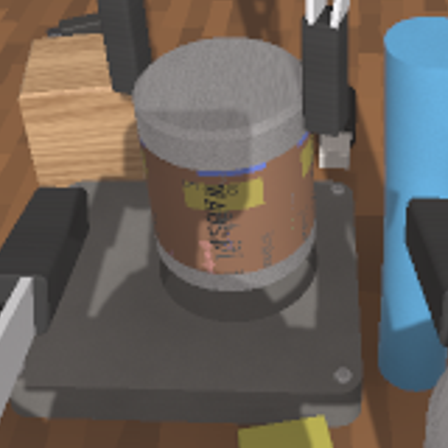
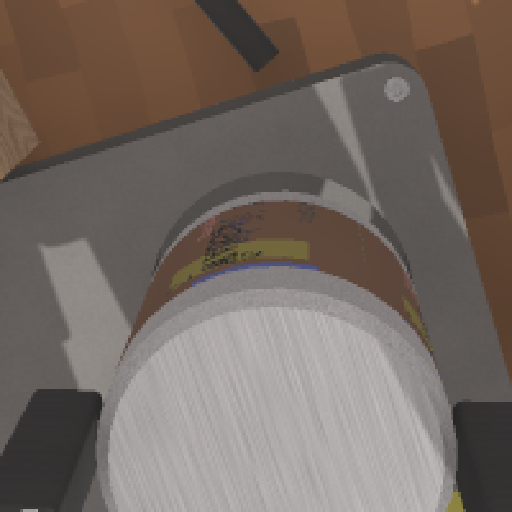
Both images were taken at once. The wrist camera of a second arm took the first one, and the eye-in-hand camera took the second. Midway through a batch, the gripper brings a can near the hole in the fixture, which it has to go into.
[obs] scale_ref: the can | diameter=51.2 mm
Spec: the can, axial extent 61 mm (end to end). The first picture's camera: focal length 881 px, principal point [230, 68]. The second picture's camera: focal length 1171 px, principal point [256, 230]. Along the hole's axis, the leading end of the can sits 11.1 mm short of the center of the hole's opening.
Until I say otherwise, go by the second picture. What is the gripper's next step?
It's lined up and straight, so push it straight in.
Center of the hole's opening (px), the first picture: [238, 259]
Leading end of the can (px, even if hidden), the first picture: [235, 235]
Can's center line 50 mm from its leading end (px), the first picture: [223, 110]
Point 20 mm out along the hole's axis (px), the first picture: [234, 214]
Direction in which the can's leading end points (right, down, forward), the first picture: [0.07, 0.83, 0.55]
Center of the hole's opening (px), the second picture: [281, 300]
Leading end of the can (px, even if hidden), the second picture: [281, 319]
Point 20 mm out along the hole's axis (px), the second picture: [280, 335]
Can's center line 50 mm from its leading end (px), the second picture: [276, 433]
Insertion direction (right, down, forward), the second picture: [0.03, -0.27, 0.96]
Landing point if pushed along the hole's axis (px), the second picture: [281, 300]
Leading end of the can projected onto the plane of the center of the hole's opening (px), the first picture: [238, 259]
